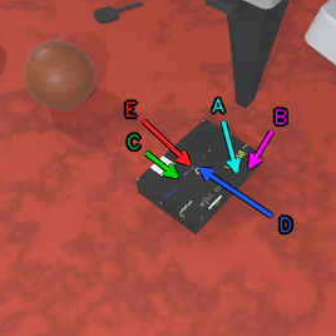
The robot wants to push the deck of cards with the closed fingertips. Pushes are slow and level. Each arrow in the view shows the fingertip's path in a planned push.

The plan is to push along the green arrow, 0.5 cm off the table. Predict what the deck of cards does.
It slides, and turns counterclockwise by about 10° (seen from above).
